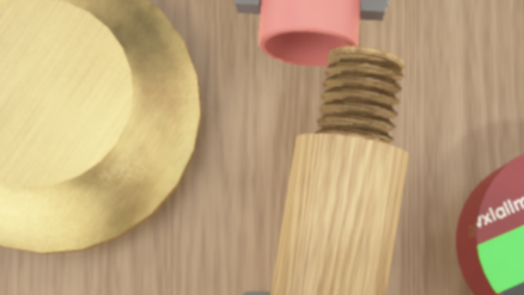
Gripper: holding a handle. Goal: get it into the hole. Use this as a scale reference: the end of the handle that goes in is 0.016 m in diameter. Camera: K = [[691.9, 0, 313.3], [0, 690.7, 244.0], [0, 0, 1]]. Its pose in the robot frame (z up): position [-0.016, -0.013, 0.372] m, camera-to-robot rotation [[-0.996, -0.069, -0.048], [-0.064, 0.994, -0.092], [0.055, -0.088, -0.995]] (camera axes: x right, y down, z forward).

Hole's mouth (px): (307, 49)
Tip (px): (366, 58)
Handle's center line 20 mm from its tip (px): (350, 157)
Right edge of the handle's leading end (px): (402, 63)
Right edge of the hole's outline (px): (351, 51)
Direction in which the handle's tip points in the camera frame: [0.16, -0.99, 0.01]
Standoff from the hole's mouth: 1.3 mm
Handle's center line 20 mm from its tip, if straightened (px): (360, 156)
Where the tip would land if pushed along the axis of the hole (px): (367, 52)
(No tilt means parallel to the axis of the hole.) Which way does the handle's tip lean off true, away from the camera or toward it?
Toward
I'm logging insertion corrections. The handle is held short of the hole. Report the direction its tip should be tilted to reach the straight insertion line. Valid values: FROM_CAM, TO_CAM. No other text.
FROM_CAM
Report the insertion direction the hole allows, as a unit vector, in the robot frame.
[0.00, -1.00, -0.01]
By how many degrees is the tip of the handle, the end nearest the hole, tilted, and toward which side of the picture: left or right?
6° to the right
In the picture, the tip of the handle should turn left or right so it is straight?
left
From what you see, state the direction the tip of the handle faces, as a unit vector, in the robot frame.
[-0.09, -0.99, 0.08]
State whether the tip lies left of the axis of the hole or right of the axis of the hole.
Right
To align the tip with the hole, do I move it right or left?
Left
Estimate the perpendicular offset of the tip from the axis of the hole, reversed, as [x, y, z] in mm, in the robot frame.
[11.8, 0.0, -1.2]
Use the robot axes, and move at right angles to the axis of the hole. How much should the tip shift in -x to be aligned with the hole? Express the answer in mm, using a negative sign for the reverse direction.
-11.8
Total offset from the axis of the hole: 11.8 mm
